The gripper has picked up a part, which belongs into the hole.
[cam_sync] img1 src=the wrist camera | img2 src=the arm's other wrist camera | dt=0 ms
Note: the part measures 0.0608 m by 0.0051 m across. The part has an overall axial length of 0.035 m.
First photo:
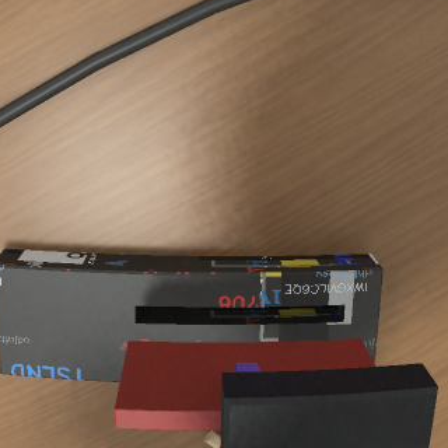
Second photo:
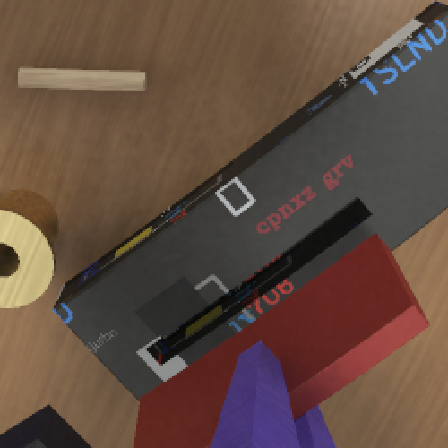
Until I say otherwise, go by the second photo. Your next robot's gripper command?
It's lined up and straight, so slide it straight in.
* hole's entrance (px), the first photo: [240, 316]
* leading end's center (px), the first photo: [245, 350]
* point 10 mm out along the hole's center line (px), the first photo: [243, 330]
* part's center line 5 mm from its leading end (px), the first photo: [247, 359]
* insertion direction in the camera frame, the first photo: [-0.03, -0.03, 1.00]
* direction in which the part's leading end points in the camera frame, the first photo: [-0.03, -0.02, 1.00]
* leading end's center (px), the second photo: [262, 328]
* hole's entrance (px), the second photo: [257, 285]
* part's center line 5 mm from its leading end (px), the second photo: [264, 339]
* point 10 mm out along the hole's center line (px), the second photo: [259, 303]
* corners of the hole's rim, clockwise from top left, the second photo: [145, 349], [357, 196], [372, 214], [160, 365]
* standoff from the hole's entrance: 22.8 mm
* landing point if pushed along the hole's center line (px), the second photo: [257, 284]
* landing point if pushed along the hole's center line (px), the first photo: [240, 316]
